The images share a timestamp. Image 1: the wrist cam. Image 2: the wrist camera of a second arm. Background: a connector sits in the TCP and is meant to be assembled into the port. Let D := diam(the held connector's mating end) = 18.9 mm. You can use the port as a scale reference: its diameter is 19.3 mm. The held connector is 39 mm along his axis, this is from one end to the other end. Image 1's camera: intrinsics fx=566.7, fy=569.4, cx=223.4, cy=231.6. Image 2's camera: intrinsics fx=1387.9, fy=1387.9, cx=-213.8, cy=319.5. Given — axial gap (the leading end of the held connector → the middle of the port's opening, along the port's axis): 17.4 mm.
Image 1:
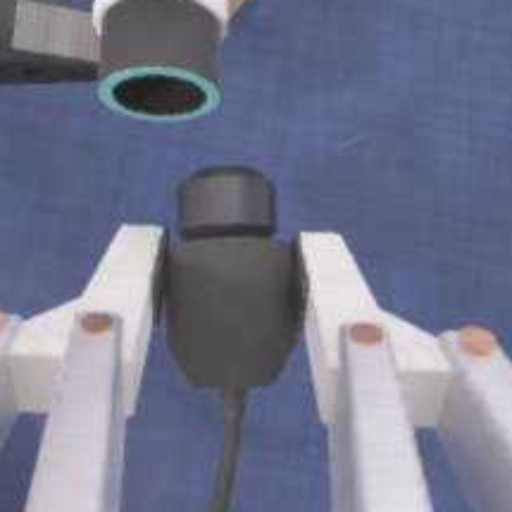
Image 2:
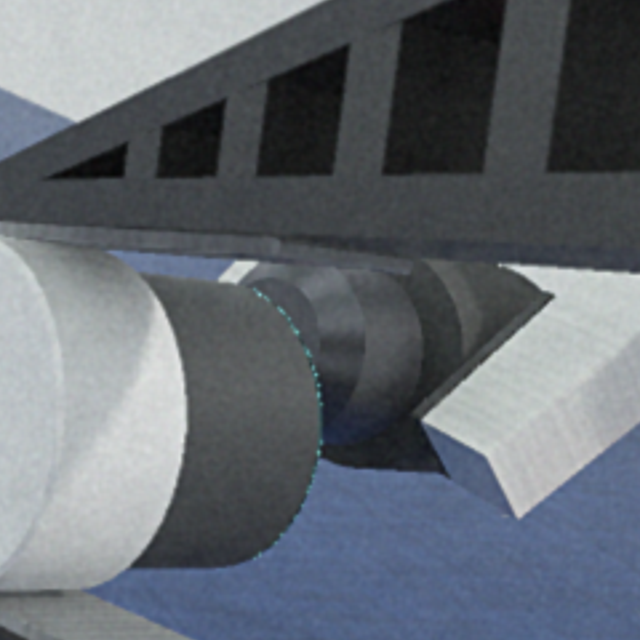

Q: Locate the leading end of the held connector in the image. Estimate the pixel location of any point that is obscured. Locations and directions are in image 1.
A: (225, 174)
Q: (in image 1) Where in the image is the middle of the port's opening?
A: (159, 96)
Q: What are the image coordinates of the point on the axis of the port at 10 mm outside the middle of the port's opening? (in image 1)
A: (158, 143)
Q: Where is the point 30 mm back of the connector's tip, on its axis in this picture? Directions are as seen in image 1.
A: (231, 334)
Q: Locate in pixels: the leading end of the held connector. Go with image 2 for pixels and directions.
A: (265, 343)
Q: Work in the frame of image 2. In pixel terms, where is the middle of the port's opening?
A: (209, 423)
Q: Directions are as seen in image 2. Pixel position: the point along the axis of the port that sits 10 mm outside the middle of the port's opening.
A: (294, 427)
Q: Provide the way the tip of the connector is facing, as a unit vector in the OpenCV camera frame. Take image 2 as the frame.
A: [-0.87, -0.09, -0.48]
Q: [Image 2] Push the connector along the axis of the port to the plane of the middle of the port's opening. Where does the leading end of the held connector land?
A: (127, 331)
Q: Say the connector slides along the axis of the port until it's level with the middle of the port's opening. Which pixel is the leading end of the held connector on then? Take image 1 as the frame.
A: (225, 90)
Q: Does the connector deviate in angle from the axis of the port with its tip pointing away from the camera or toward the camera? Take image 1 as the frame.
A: toward
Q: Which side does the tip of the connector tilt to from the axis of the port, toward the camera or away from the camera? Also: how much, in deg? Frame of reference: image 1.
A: toward, 2°
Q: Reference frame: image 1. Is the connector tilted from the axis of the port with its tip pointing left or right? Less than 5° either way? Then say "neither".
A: neither
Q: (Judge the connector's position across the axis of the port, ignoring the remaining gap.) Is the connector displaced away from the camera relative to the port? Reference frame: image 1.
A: No
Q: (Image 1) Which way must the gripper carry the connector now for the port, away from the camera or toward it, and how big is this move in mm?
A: Away from the camera, 4 mm.
